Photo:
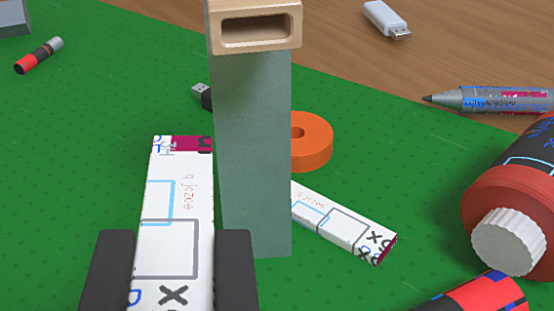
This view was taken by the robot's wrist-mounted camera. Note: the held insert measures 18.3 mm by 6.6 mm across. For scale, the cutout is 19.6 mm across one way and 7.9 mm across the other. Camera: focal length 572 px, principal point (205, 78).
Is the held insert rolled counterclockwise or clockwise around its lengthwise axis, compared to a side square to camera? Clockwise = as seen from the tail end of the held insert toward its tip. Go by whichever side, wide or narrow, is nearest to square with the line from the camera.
counterclockwise
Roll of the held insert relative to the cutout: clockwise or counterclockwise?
clockwise
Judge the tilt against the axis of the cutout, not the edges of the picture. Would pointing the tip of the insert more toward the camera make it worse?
No
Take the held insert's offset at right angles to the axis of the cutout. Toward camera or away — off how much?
35.8 mm away from the camera.
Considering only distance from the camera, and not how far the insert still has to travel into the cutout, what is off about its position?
It is too far from the camera
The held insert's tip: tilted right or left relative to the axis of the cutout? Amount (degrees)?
right, 1°
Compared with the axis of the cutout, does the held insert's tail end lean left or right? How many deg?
left, 1°
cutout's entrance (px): (256, 30)
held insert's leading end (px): (182, 144)
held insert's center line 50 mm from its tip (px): (174, 261)
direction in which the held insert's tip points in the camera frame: [0.00, -0.44, 0.90]
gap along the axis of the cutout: 3.8 mm
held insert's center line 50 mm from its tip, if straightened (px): (181, 277)
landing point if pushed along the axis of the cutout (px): (182, 137)
